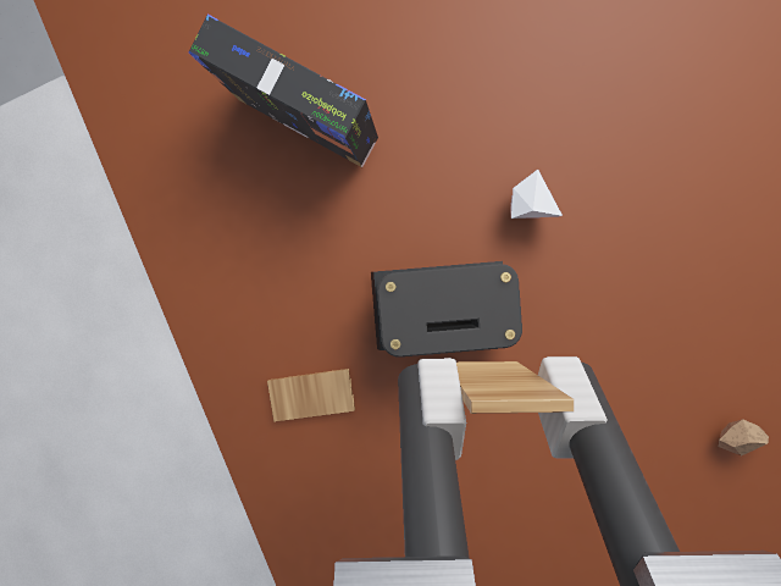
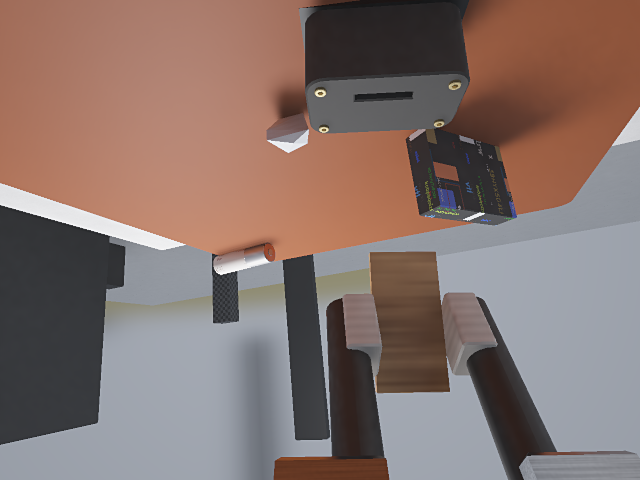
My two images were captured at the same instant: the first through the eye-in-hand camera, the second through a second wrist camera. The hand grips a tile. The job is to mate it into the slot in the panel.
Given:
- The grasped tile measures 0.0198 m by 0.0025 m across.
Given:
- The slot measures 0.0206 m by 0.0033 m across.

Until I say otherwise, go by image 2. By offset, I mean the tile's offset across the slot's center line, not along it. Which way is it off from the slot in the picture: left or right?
Right
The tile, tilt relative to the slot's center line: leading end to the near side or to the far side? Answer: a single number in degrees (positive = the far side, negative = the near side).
0
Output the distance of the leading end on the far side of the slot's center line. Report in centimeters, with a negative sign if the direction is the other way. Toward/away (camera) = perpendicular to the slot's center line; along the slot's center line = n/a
-0.4
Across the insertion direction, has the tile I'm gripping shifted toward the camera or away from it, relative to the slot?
It has shifted toward the camera.
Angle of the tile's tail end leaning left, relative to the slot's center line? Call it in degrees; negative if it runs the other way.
0
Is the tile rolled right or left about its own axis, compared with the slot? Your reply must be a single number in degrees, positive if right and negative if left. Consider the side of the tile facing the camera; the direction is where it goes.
+4
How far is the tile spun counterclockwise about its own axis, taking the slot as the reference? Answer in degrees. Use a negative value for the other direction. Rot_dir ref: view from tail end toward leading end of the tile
-4
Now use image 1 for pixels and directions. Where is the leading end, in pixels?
(480, 366)
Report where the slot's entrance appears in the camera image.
(452, 326)
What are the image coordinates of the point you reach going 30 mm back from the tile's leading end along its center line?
(509, 394)
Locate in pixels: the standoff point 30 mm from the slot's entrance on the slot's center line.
(465, 335)
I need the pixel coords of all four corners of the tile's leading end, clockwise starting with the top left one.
(444, 362), (516, 361), (516, 370), (444, 371)
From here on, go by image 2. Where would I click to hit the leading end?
(401, 252)
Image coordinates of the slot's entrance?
(383, 96)
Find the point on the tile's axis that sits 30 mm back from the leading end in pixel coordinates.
(409, 356)
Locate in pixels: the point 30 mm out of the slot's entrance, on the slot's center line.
(389, 173)
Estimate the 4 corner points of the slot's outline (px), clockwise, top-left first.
(355, 95), (413, 92), (412, 98), (354, 101)
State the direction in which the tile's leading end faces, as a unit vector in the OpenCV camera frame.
[-0.01, -0.96, 0.28]
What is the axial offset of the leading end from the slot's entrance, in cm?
5.9 cm
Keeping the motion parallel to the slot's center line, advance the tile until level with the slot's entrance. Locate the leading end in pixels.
(389, 88)
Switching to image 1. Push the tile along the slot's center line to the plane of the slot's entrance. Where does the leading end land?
(450, 337)
